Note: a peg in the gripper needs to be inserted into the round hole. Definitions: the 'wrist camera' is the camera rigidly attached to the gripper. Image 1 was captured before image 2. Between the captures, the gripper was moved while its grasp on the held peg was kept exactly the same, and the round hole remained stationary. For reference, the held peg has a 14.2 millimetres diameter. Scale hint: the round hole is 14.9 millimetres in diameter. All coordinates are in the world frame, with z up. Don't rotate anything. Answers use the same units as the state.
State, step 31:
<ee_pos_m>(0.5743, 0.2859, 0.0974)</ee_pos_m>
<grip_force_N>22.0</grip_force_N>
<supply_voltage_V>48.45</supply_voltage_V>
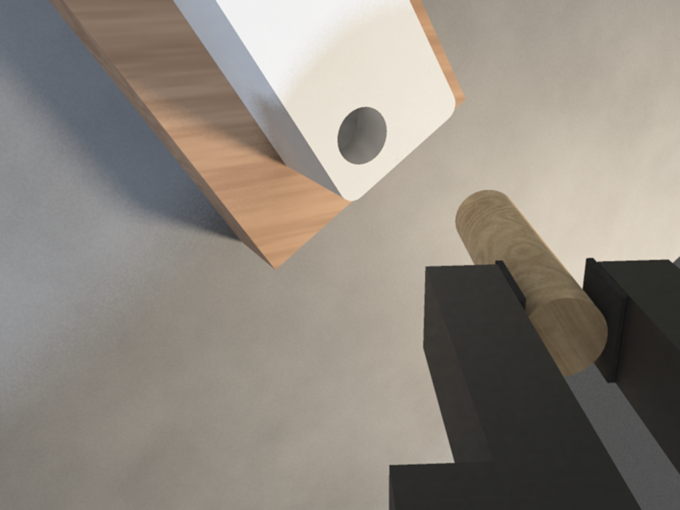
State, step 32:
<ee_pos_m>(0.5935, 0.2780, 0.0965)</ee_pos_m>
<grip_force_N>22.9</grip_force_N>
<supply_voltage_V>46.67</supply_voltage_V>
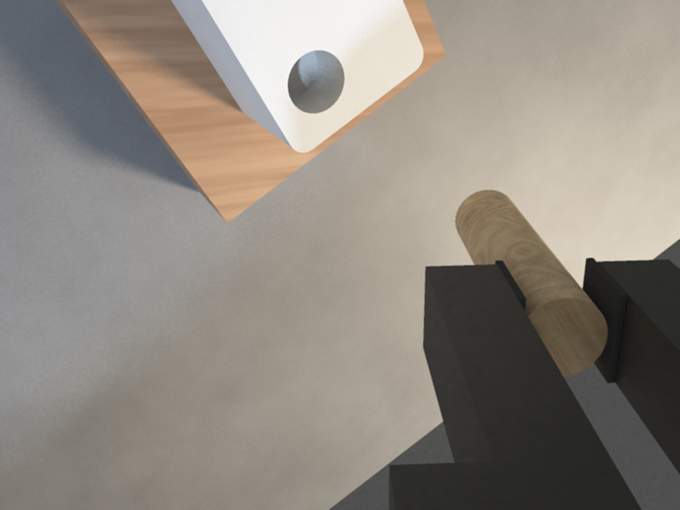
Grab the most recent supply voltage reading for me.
46.67 V
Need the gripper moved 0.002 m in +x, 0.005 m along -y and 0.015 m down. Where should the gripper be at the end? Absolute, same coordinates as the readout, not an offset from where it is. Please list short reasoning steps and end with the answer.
Now at (0.5935, 0.2780, 0.0965)
Move by (0.0020, -0.0050, -0.0150)
x: 0.5935 + 0.0020 = 0.5955
y: 0.2780 - 0.0050 = 0.2730
z: 0.0965 - 0.0150 = 0.0815
So: (0.5955, 0.2730, 0.0815)
